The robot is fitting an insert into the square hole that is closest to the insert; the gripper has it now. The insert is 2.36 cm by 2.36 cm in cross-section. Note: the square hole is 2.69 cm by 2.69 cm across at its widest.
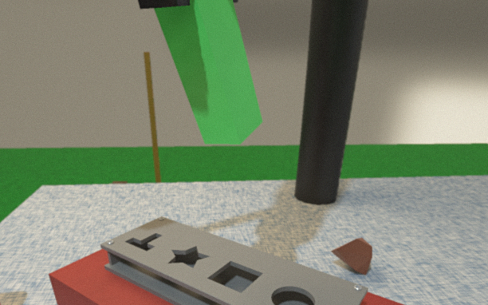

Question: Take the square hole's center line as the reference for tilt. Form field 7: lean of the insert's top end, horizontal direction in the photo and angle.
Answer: Left, 18°

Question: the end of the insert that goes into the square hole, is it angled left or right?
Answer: right

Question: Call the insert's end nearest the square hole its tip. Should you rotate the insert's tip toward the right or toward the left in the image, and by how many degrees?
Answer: Toward the left, 18°

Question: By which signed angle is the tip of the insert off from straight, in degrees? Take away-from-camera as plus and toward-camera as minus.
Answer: +13°

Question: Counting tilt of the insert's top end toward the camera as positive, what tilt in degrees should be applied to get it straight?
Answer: -13°

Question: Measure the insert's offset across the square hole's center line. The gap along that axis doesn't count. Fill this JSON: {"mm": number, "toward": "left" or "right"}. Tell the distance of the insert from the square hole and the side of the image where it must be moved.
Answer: {"mm": 2.9, "toward": "right"}
